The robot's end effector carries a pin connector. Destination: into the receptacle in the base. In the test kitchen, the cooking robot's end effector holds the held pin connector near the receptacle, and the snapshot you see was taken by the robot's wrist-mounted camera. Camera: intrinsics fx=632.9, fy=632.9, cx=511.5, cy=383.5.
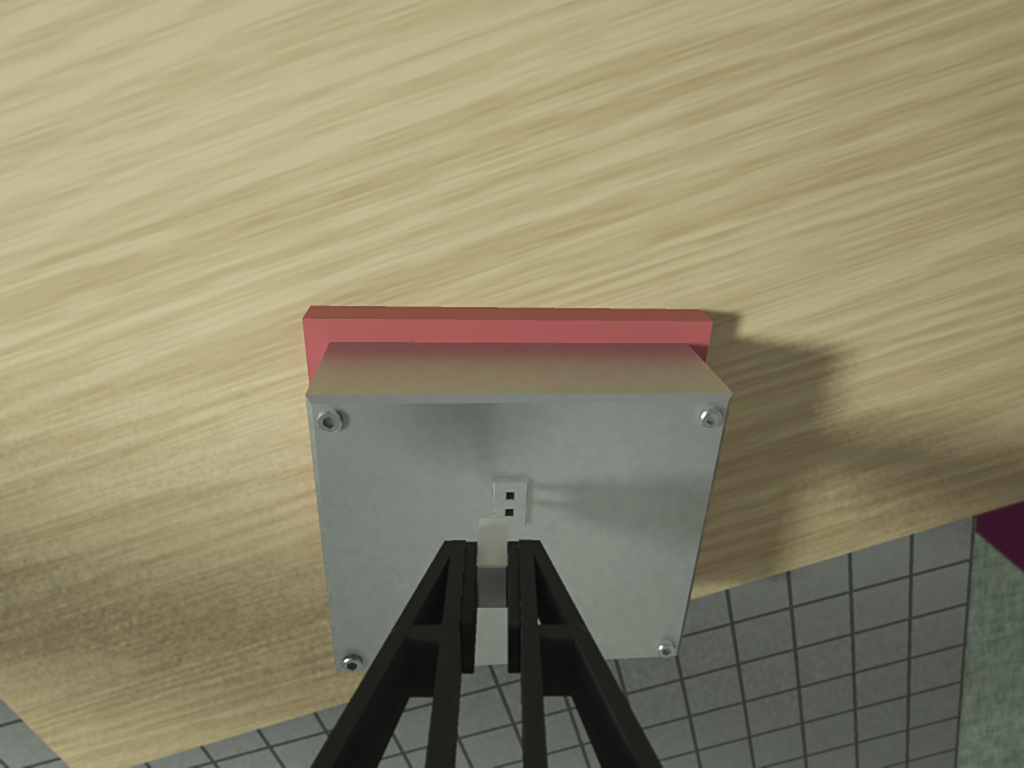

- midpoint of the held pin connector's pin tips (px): (493, 512)
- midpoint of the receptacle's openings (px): (510, 504)
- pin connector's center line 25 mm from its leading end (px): (492, 586)
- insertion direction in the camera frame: [-0.09, -0.42, 0.90]
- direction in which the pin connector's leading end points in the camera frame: [-0.01, -0.42, 0.91]
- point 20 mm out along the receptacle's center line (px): (518, 558)
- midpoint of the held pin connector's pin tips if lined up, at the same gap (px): (513, 524)
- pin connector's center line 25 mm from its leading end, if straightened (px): (502, 587)
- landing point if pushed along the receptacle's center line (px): (491, 493)

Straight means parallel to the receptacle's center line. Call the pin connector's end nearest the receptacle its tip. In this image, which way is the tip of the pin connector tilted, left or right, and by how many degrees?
Right, 4 degrees

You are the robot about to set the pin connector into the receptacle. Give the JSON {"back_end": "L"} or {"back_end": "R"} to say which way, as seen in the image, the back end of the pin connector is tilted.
{"back_end": "L"}

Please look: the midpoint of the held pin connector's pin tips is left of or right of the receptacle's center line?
left

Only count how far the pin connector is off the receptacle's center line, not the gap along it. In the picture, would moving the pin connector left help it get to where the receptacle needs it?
No

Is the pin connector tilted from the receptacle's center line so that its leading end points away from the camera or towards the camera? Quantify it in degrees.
away, 1°

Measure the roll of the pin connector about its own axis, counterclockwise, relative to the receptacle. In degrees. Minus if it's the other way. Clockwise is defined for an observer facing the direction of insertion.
2

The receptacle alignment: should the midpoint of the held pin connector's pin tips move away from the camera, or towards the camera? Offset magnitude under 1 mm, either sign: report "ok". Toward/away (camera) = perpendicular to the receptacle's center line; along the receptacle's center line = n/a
away
